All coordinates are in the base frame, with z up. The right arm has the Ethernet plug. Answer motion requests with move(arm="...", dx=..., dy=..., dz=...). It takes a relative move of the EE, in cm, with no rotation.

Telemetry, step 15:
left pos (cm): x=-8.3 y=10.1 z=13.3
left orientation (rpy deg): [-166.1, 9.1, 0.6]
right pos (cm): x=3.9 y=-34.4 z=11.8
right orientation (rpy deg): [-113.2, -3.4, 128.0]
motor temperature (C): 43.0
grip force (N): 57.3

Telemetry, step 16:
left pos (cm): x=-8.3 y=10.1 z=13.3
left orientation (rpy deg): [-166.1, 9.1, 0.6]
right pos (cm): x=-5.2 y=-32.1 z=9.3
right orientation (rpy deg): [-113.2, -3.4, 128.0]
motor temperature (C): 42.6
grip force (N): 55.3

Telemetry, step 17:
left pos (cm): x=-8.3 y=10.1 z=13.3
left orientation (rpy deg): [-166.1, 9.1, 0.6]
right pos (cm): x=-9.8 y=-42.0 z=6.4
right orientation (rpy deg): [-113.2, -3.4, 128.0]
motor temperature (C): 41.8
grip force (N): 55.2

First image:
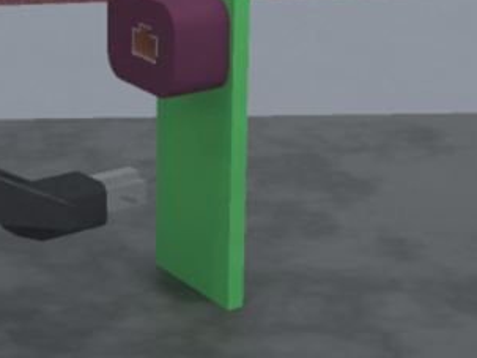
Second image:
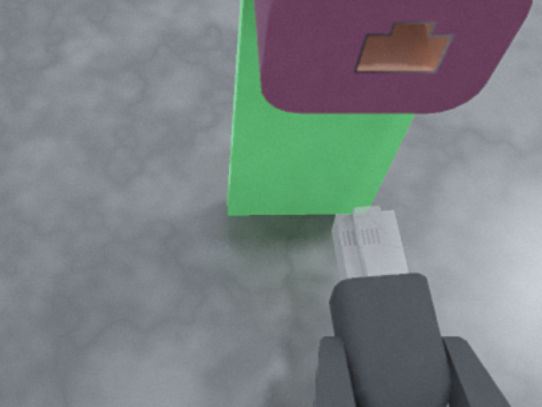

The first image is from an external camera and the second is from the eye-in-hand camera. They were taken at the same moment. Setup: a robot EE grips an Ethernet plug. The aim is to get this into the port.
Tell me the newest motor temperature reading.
41.8 C
